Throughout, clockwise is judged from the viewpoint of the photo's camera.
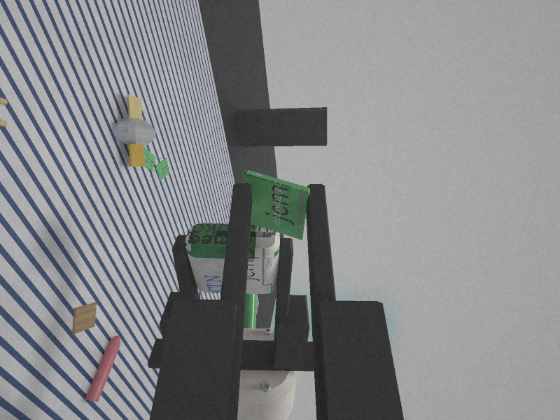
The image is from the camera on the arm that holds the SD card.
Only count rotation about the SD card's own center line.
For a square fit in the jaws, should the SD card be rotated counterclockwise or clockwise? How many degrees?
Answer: counterclockwise, 20°
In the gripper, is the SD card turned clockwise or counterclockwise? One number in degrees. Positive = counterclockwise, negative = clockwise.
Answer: -20
